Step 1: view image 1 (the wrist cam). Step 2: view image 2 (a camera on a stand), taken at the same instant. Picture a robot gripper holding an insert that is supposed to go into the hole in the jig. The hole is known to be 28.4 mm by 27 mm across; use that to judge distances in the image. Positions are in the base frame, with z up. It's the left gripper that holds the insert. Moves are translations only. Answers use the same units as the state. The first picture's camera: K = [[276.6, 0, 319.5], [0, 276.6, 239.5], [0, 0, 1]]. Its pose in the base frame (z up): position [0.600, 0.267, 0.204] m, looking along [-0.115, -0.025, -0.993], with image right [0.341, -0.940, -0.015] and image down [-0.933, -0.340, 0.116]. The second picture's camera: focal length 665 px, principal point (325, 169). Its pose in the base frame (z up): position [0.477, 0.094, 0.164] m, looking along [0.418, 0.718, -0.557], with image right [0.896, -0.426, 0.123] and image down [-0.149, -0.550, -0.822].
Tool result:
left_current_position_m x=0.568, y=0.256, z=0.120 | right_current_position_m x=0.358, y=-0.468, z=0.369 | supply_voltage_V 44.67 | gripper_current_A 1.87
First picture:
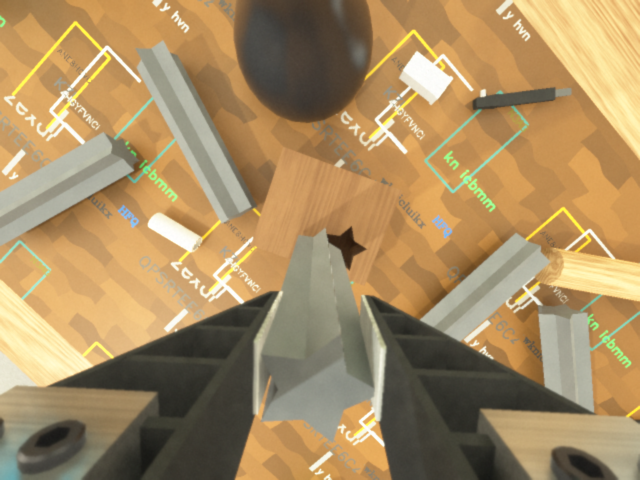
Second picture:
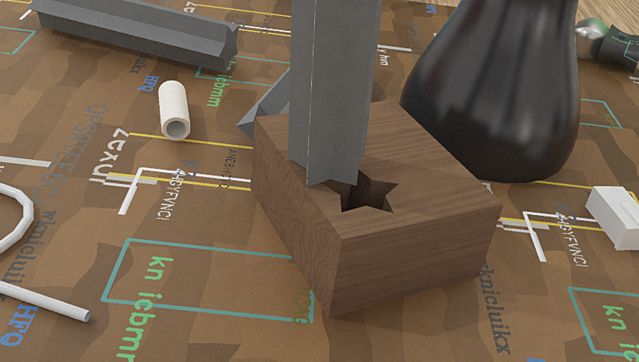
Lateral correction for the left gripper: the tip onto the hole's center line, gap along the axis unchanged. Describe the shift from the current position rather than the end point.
x=0.006, y=-0.015, z=0.000

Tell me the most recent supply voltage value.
44.67 V
